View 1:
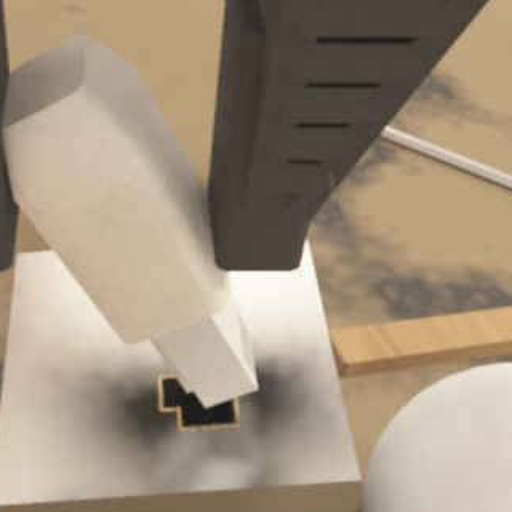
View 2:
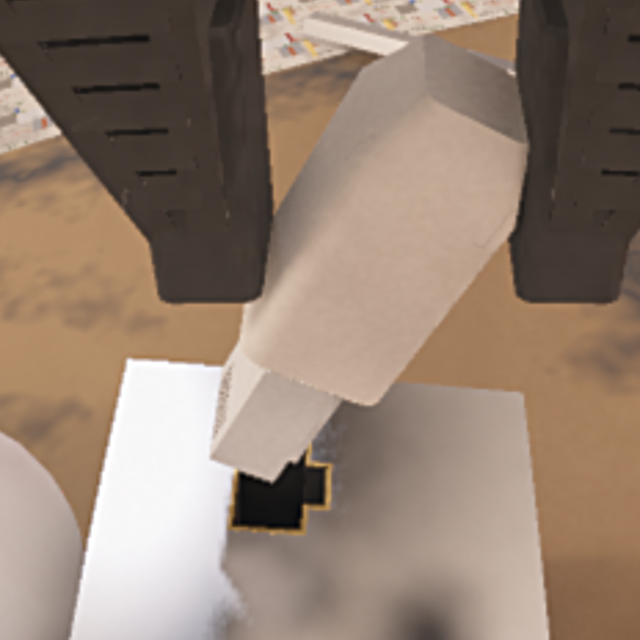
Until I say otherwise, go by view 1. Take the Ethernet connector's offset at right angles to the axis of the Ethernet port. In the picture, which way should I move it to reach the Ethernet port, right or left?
left

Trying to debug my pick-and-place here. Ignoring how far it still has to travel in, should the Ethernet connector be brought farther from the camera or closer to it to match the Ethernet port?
Farther

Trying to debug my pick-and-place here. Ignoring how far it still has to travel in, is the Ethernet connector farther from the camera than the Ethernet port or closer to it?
Closer

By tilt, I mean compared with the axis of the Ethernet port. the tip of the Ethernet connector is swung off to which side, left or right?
right

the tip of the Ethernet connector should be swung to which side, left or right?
left

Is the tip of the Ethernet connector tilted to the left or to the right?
The tip is tilted to the right.
